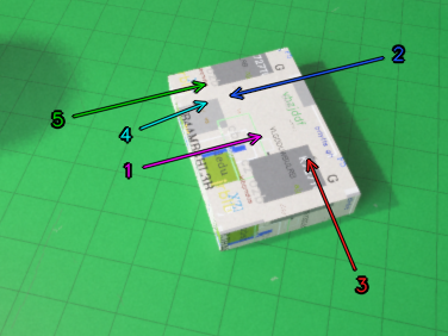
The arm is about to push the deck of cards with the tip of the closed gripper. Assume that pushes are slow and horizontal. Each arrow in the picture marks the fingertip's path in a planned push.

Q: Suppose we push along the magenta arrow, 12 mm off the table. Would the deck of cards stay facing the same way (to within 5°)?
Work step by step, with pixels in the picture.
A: The push goes from (143, 167) to (259, 136).
In the picture, it goes mostly right.
The center of mass is at (256, 141). Projected to the push's height, it's at (257, 137).
The push's line passes through the center of mass.
Pushing right, through the center of mass, slides it with almost no turn.
Answer: Yes.
